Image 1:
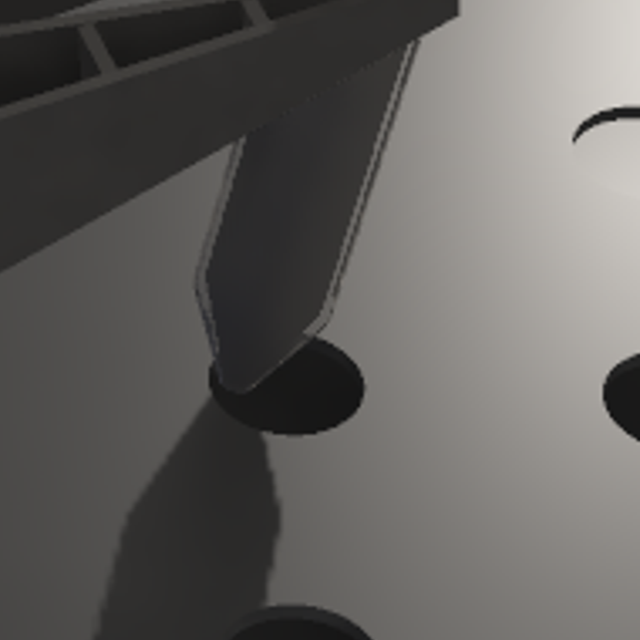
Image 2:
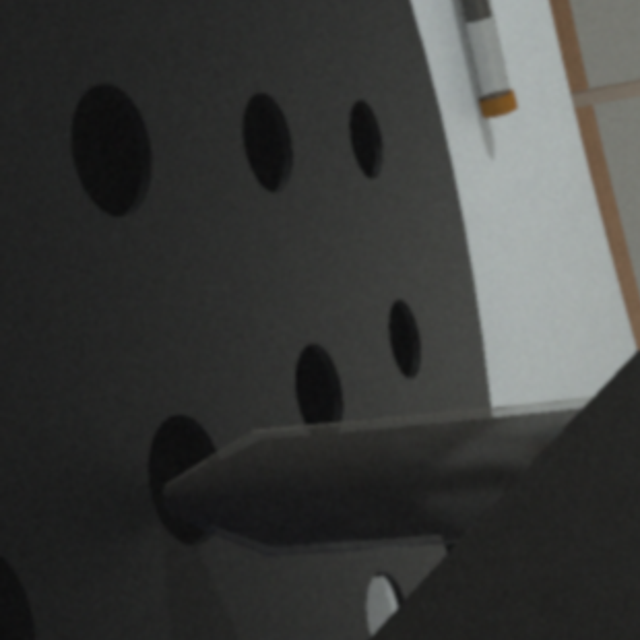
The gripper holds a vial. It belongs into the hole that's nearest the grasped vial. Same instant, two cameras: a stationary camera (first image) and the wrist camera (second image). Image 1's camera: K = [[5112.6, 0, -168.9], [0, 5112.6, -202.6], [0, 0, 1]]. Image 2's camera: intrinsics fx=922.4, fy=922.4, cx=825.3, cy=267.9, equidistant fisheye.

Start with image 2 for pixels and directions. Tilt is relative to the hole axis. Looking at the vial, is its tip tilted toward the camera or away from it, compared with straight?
toward
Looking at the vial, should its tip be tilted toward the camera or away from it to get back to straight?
away
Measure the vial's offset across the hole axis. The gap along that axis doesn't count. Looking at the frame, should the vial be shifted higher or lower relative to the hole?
Higher
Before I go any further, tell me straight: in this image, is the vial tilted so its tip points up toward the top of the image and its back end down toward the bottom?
Yes
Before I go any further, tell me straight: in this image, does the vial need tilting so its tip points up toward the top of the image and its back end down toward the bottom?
No
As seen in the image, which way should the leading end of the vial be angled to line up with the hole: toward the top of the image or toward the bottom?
bottom
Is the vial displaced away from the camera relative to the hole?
No
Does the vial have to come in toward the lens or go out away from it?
out
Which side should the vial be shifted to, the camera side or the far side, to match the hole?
The far side, 5.2 mm.
